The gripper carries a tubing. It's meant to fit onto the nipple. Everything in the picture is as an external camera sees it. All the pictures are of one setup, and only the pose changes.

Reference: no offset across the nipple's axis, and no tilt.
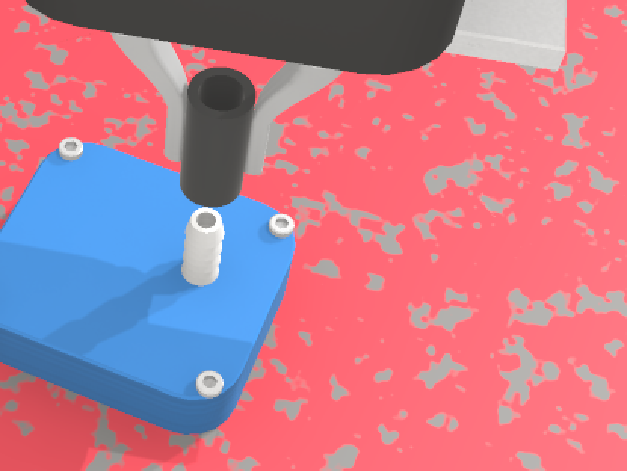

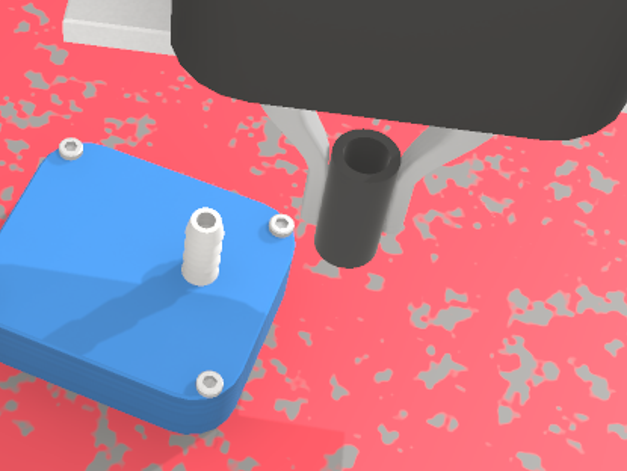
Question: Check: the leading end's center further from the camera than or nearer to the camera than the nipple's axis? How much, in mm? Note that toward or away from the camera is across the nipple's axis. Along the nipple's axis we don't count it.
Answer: Nearer, 6.1 mm
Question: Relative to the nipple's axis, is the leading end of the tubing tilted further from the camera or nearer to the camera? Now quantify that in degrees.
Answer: Nearer, 1°
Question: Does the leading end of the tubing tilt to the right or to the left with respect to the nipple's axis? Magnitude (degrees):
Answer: Right, 1°
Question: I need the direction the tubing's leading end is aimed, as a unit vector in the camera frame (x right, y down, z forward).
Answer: [-0.02, 0.60, 0.80]

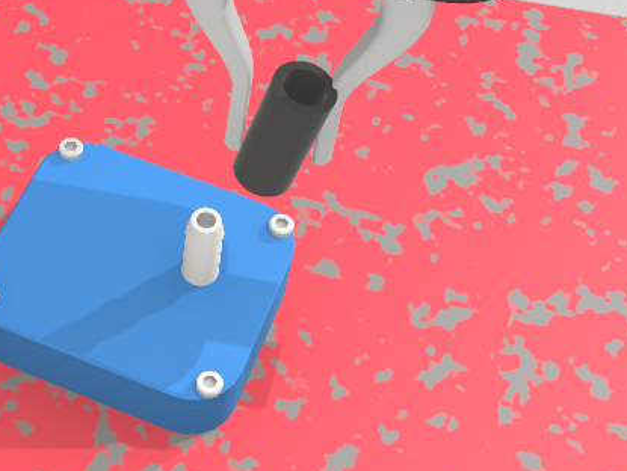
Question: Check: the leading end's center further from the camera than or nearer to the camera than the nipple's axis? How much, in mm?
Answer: Further, 5.2 mm
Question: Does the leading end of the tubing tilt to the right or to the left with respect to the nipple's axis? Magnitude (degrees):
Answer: Left, 11°
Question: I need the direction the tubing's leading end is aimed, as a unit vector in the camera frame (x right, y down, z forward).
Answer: [-0.22, 0.55, 0.81]

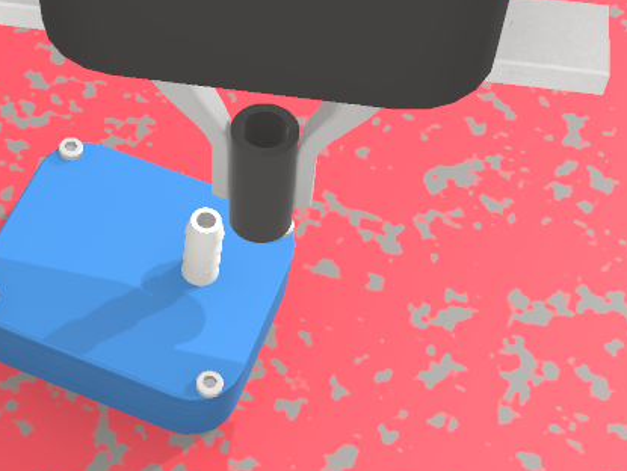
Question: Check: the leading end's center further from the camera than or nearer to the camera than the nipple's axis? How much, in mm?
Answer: Nearer, 5.4 mm
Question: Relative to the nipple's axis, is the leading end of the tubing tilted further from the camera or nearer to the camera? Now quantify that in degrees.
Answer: 0°
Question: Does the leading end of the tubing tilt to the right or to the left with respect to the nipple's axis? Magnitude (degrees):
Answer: Right, 4°
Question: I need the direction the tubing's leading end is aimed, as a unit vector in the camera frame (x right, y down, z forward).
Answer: [0.04, 0.59, 0.81]

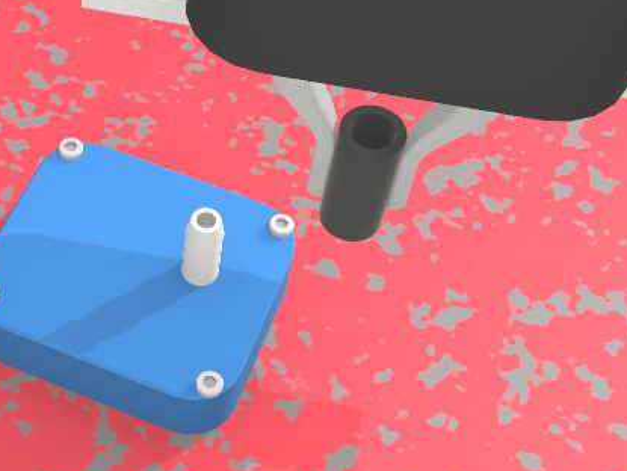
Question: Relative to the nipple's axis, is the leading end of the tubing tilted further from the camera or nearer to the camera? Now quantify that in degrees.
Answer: 0°
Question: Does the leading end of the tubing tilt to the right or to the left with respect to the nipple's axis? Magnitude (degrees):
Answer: 0°
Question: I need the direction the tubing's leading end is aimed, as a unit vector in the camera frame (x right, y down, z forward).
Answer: [-0.04, 0.58, 0.81]

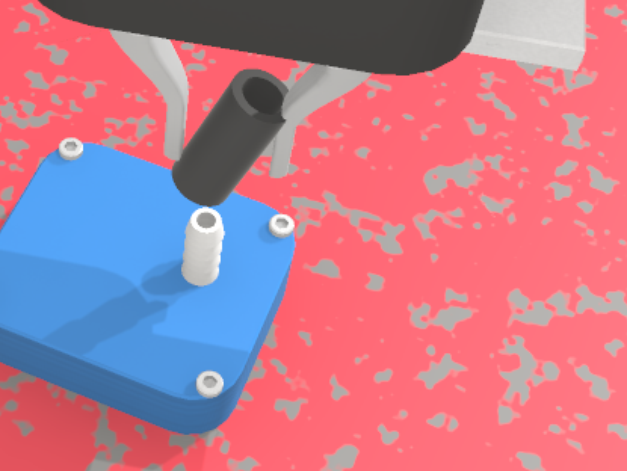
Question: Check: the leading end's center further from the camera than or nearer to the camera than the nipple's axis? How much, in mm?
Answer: Nearer, 2.0 mm
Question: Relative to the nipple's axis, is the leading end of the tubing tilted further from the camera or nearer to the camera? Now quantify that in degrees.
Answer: Nearer, 3°
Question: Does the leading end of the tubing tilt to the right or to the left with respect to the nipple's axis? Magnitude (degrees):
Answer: Left, 20°
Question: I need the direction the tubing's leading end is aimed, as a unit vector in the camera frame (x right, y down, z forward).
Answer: [-0.39, 0.55, 0.74]

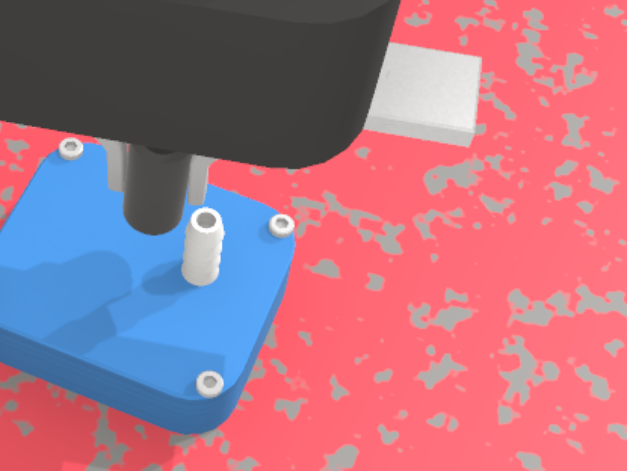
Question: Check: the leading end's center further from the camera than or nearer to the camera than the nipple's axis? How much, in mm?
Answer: Further, 1.1 mm
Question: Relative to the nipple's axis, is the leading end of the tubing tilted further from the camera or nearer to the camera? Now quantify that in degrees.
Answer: Further, 5°
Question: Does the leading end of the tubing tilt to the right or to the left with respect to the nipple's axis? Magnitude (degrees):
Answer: Left, 2°
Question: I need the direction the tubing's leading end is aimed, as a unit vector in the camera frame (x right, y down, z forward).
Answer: [-0.07, 0.51, 0.86]

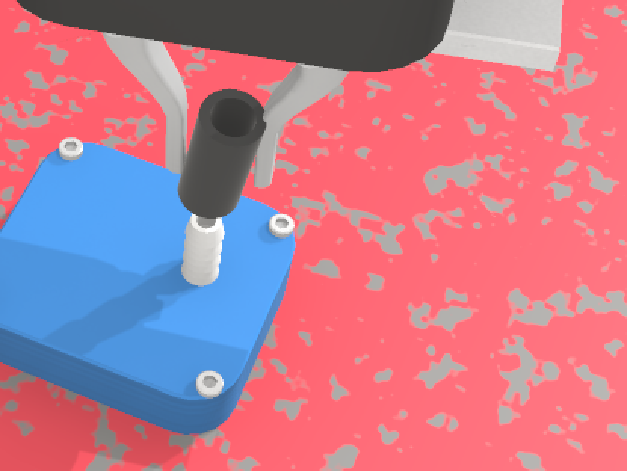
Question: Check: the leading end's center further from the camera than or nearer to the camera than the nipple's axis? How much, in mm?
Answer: Nearer, 1.4 mm
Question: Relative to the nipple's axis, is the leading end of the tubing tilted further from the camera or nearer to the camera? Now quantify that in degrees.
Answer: Further, 6°
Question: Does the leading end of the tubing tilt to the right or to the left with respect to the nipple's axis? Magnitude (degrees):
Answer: Left, 6°
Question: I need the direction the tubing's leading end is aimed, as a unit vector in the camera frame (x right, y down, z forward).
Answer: [-0.12, 0.48, 0.87]
